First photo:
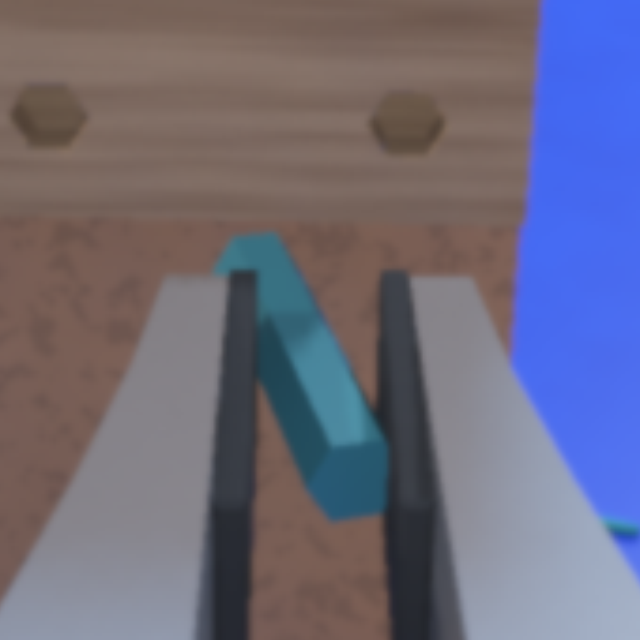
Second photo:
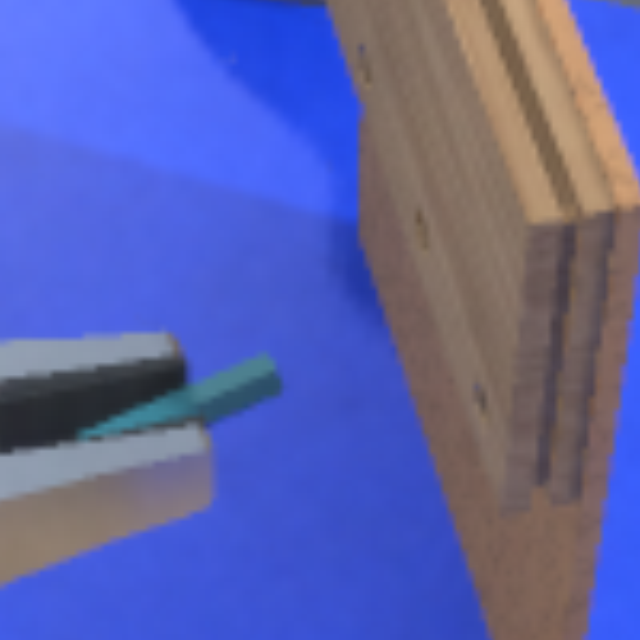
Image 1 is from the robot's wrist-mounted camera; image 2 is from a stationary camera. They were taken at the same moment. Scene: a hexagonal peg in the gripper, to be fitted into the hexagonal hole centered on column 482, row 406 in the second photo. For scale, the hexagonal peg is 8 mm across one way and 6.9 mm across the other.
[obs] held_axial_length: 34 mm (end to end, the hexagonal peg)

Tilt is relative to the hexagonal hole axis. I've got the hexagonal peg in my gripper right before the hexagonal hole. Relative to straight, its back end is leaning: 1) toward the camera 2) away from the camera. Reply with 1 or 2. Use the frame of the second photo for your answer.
1
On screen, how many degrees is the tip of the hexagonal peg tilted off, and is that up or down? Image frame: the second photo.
13°, up
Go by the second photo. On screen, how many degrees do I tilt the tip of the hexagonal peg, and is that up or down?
13°, down
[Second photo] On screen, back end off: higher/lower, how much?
Lower, 13°
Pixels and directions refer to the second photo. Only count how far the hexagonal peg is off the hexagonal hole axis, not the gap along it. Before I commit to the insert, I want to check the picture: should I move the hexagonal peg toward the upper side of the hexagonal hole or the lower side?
Move it toward the lower side in the picture.
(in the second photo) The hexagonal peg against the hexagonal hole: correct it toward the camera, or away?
toward the camera
